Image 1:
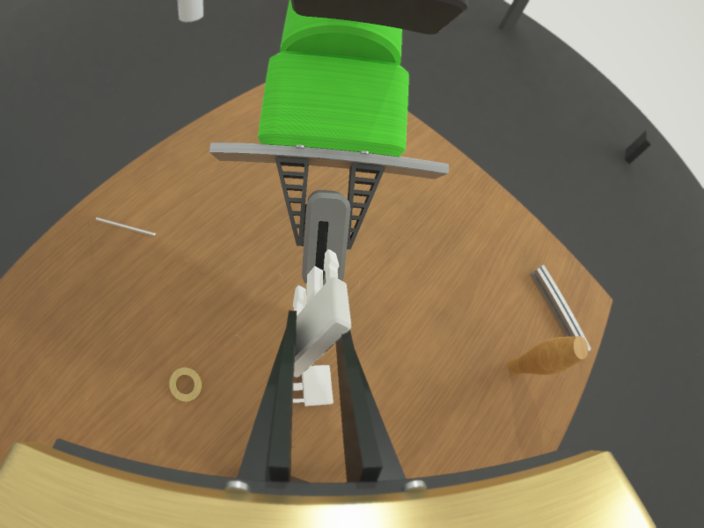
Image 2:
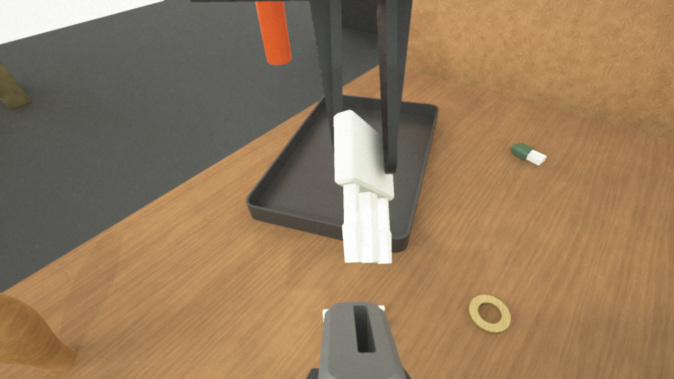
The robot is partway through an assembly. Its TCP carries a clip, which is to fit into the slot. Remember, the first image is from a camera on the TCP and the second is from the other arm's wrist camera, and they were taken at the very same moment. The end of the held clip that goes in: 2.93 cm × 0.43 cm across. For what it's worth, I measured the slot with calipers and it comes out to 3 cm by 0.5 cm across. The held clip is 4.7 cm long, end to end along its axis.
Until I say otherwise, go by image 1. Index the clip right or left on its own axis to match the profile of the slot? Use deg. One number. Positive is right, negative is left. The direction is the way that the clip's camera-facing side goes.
-31
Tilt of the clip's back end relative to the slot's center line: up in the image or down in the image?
down
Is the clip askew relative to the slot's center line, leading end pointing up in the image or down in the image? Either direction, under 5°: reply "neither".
up
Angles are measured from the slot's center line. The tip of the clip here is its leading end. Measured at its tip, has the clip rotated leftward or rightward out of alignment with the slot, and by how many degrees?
Rightward, 2°
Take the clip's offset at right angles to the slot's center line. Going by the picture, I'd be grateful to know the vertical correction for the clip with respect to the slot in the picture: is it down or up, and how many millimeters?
Up, 5.0 mm
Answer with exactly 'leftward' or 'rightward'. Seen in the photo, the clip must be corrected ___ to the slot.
rightward
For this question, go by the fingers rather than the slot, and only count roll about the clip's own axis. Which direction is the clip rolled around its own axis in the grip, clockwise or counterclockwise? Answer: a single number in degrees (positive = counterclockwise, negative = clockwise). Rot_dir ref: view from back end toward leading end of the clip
-31
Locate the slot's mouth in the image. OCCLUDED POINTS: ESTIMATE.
(321, 251)
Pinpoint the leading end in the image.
(314, 272)
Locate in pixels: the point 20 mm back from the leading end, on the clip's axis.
(314, 301)
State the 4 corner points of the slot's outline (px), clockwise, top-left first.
(318, 220), (328, 221), (324, 280), (314, 279)
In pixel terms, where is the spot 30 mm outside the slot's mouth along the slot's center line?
(323, 268)
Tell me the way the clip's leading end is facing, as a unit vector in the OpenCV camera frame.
[-0.08, -0.56, 0.82]
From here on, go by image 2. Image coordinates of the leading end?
(370, 262)
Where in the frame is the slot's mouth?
(363, 325)
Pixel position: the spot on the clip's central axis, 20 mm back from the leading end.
(368, 202)
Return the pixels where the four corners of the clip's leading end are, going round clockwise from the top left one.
(344, 262), (357, 261), (392, 263), (380, 263)
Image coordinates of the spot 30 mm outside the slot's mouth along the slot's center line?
(362, 230)
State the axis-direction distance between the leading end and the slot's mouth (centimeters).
1.84
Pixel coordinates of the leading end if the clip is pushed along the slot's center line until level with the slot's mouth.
(371, 317)
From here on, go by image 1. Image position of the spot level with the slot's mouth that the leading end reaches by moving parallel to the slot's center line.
(314, 261)
